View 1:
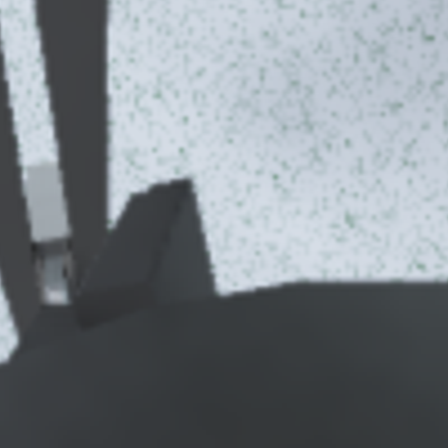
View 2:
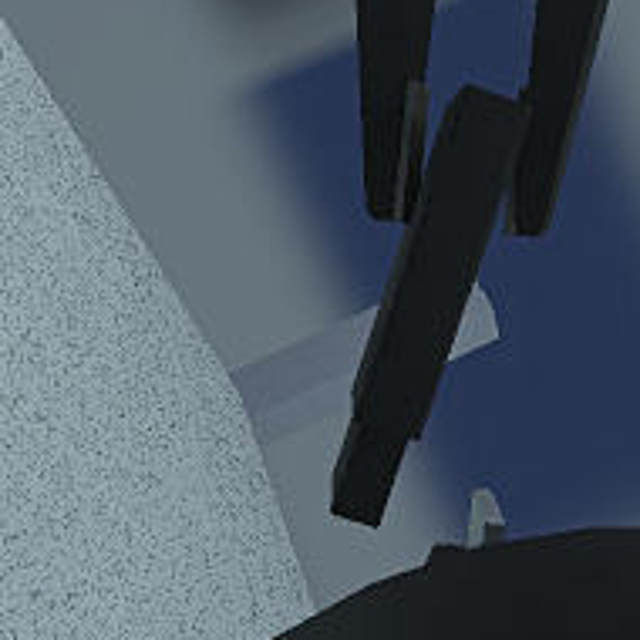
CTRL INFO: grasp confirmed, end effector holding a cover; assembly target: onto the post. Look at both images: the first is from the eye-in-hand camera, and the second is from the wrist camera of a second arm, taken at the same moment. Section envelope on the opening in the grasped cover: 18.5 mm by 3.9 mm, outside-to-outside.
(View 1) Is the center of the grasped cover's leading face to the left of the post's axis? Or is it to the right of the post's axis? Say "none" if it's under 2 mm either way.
right
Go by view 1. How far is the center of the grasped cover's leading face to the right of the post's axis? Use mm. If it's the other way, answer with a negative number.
21.2
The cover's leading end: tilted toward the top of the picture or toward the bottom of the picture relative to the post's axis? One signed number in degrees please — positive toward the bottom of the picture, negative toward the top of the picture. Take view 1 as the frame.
-4
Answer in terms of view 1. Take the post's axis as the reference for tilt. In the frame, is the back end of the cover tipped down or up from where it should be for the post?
down
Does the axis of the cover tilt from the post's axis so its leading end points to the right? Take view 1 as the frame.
yes
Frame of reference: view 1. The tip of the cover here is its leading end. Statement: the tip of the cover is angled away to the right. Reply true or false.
true
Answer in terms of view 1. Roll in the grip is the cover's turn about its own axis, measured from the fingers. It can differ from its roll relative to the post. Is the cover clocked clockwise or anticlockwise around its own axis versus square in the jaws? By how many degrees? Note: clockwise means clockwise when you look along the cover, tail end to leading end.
18° anticlockwise
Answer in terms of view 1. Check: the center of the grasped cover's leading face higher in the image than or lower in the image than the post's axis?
higher
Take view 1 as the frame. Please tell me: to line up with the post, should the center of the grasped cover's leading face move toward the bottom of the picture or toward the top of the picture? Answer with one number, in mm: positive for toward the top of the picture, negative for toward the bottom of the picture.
-17.3
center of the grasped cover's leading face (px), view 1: [184, 240]
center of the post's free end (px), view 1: [64, 335]
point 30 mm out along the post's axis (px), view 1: [69, 391]
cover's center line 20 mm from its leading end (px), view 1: [172, 275]
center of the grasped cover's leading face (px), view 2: [353, 501]
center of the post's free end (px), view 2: [488, 502]
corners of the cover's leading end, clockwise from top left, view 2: [330, 477], [373, 490], [378, 529], [330, 515]
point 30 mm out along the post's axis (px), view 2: [508, 335]
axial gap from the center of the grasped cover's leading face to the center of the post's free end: 2.0 mm
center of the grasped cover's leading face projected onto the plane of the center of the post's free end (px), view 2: [352, 513]
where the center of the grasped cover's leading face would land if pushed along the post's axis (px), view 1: [183, 237]
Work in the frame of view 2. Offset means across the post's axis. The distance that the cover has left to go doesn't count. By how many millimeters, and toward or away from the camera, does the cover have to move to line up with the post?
15.0 mm away from the camera.
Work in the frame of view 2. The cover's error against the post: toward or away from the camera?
Toward
